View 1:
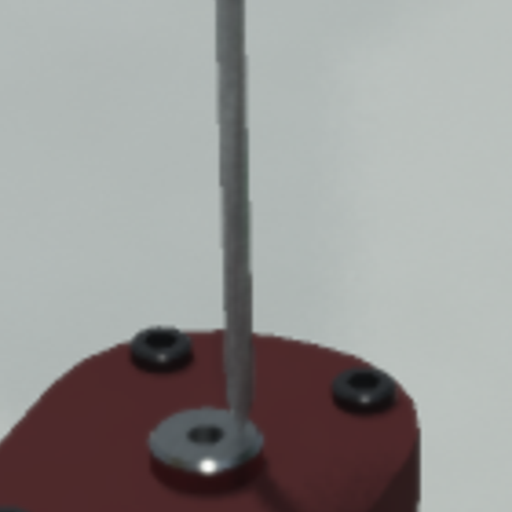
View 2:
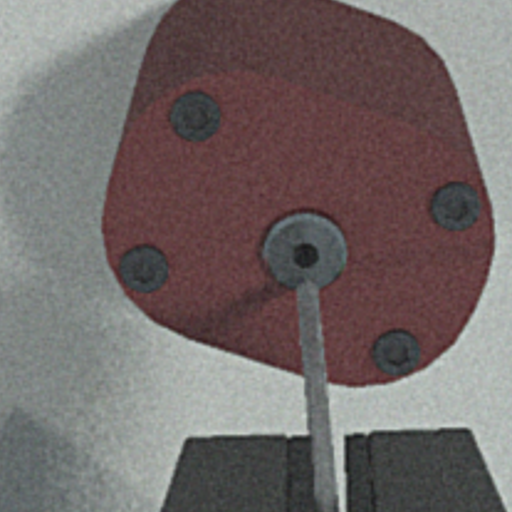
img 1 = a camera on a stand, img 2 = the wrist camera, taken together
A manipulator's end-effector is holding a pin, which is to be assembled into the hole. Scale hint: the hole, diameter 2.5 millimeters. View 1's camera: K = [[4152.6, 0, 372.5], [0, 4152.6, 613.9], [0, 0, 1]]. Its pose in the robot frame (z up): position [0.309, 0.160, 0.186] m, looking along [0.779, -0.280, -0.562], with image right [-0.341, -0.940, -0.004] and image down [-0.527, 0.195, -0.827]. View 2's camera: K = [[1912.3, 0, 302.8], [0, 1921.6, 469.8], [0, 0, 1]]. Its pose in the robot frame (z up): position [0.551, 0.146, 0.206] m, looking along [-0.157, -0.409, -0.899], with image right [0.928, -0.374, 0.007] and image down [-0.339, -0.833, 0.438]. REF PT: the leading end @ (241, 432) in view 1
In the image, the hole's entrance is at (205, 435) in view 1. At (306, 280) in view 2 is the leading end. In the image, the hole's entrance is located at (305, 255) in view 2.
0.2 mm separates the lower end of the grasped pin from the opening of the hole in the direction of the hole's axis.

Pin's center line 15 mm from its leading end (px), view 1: (235, 228)
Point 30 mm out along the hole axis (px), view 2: (308, 390)
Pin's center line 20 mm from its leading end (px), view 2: (314, 367)
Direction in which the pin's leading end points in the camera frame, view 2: [-0.03, -0.44, 0.90]
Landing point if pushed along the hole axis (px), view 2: (306, 280)
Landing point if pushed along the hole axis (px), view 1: (241, 434)
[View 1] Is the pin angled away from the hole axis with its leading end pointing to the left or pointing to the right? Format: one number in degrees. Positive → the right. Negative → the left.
0
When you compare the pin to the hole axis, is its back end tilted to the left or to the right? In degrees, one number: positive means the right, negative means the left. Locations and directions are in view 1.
0
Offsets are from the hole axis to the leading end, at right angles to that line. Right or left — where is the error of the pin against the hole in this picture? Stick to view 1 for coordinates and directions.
Right
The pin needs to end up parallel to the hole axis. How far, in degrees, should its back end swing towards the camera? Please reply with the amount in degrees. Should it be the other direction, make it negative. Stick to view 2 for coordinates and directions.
0
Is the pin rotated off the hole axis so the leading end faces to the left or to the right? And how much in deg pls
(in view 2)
1° left
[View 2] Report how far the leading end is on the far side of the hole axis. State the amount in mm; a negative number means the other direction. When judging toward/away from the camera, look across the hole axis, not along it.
2
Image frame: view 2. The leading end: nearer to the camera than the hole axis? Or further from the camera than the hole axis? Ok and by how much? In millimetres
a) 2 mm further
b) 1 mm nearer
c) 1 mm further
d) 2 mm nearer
a
